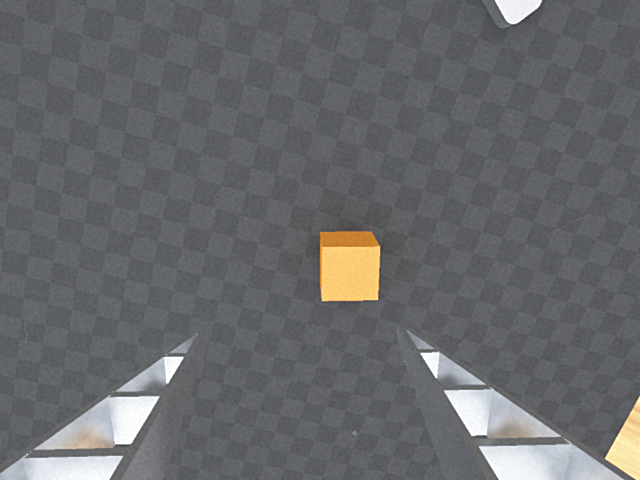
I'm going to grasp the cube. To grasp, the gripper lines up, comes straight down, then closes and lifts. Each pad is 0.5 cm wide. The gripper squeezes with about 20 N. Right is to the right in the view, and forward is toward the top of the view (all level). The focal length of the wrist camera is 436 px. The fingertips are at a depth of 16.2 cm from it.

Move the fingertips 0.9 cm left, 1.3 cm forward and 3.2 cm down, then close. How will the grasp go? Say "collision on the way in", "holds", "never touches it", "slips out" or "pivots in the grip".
collision on the way in

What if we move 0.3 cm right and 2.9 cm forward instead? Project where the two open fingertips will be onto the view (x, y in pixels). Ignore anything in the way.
(210, 259) and (408, 258)

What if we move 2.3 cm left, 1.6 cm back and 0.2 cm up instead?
(147, 376) and (335, 373)

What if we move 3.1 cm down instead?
(222, 299) and (382, 297)

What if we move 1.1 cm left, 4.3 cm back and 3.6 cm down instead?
(206, 377) and (353, 375)

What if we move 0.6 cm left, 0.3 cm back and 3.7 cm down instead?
(213, 300) and (367, 298)

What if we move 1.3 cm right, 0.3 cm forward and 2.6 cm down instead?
(250, 296) and (413, 294)

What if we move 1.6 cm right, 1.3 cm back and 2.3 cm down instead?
(258, 334) and (420, 332)

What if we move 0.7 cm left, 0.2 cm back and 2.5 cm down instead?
(203, 310) and (368, 308)
